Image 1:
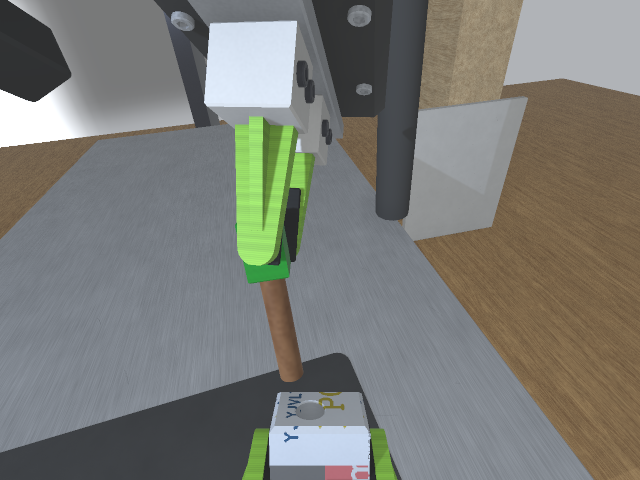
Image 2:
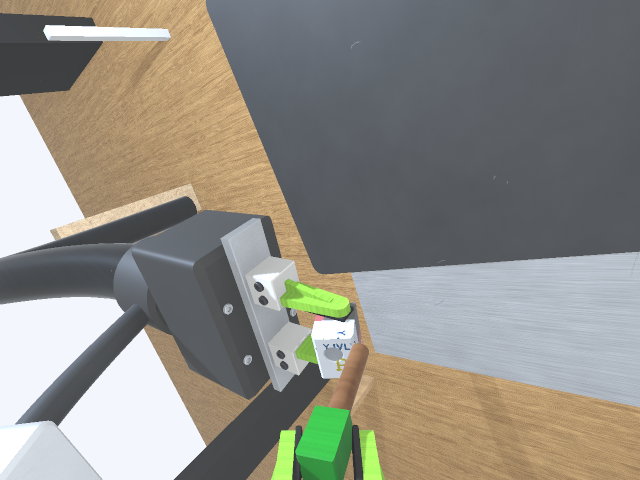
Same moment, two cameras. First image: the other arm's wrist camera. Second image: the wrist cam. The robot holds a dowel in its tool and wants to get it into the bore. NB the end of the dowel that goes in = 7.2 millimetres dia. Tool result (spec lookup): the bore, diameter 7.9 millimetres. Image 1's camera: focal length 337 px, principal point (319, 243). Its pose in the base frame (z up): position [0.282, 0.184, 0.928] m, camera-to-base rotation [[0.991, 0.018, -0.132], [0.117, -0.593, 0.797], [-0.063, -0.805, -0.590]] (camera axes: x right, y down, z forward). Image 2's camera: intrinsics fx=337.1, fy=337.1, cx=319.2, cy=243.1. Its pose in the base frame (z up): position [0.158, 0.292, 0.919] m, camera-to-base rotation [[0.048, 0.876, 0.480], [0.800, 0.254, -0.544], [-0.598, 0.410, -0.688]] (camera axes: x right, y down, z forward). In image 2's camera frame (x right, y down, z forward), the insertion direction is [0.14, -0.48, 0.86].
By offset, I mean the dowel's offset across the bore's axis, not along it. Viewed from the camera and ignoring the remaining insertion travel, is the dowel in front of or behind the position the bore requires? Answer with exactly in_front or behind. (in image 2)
in_front
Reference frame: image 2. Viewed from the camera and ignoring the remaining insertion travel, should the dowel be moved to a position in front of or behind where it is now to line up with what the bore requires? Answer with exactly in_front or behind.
behind
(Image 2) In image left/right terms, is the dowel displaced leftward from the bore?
No
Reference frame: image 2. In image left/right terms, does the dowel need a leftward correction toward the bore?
Yes
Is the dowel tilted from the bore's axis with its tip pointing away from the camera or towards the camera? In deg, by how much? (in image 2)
6.3 degrees away
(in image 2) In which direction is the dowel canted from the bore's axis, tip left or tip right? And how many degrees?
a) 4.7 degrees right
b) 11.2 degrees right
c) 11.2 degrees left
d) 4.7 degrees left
b
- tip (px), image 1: (291, 373)
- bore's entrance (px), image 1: (310, 409)
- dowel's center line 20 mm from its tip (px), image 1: (280, 317)
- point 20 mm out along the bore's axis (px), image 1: (309, 340)
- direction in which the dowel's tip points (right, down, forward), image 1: [0.15, 0.94, 0.30]
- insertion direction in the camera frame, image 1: [0.00, 0.99, 0.14]
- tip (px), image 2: (360, 350)
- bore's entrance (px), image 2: (333, 355)
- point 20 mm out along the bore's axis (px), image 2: (327, 396)
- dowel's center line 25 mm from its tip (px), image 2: (343, 398)
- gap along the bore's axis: 4 mm
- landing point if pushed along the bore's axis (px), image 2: (360, 343)
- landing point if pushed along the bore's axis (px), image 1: (292, 385)
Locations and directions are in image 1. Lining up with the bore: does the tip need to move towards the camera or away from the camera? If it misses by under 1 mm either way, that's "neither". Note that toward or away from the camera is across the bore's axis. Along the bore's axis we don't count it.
towards
